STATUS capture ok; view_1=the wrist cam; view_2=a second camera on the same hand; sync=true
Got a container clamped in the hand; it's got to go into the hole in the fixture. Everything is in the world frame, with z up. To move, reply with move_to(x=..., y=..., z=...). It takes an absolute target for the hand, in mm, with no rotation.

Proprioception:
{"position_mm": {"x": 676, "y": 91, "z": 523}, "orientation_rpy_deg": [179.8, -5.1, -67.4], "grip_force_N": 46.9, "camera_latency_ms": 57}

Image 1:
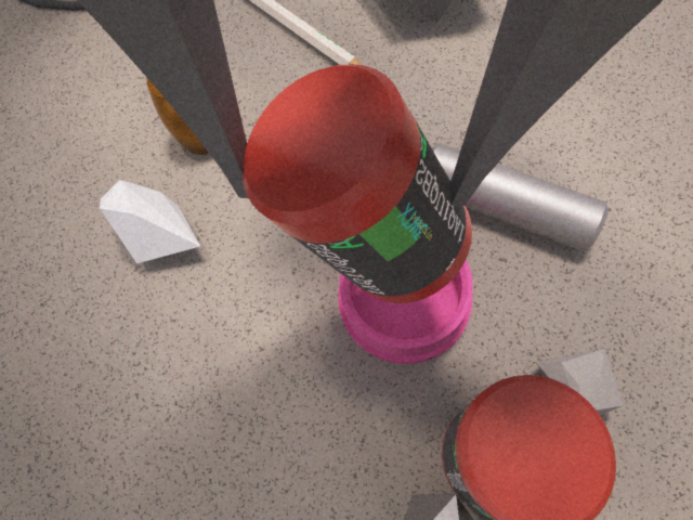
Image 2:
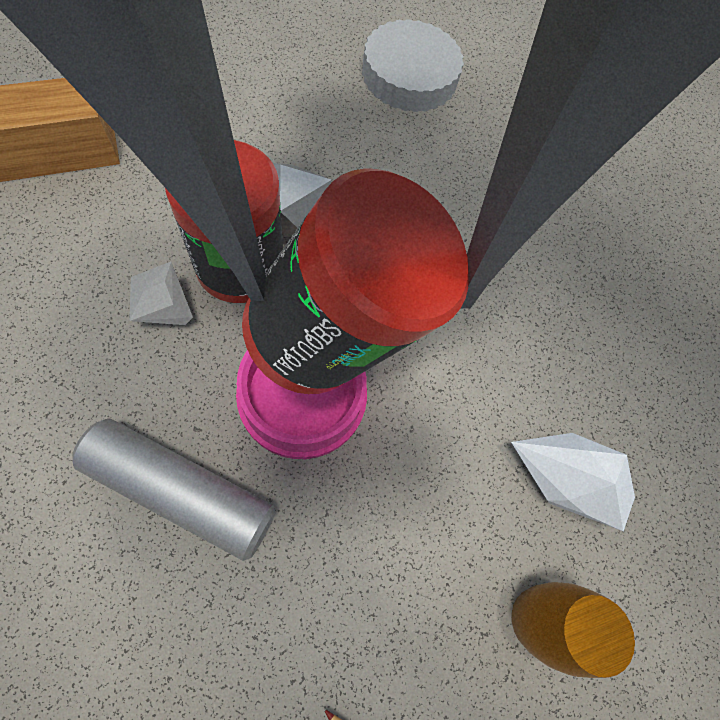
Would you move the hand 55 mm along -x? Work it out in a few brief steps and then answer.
Now at {"x": 676, "y": 91, "z": 523}
Move by {"x": -55, "y": 0, "z": 0}
x: 676 - 55 = 621
y: 91 + 0 = 91
z: 523 + 0 = 523
Answer: move_to(x=621, y=91, z=523)
